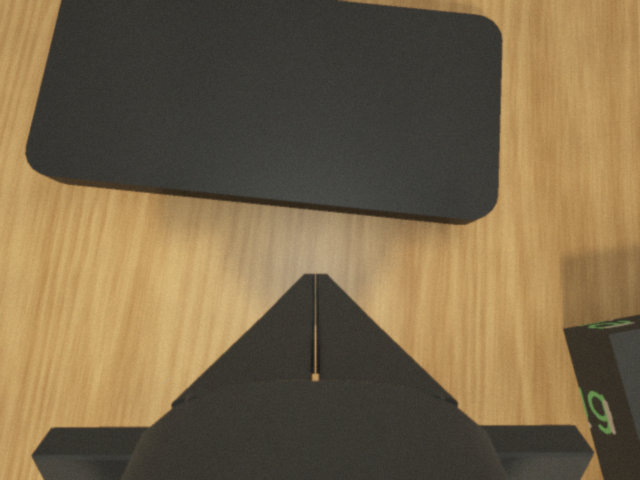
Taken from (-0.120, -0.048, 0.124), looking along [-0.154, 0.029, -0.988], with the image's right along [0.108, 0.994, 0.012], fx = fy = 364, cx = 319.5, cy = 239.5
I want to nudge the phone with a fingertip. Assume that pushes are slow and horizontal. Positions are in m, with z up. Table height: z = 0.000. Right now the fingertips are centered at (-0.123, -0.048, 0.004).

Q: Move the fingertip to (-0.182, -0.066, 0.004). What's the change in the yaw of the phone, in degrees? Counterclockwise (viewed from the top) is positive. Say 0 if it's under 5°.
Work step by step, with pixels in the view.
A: The push goes from (315, 288) to (244, 124).
In the view, it goes mostly up.
The center of mass is at (273, 98).
The push's line passes left of the center of mass.
Pushing up, left of the center of mass, turns it clockwise.
Answer: -11
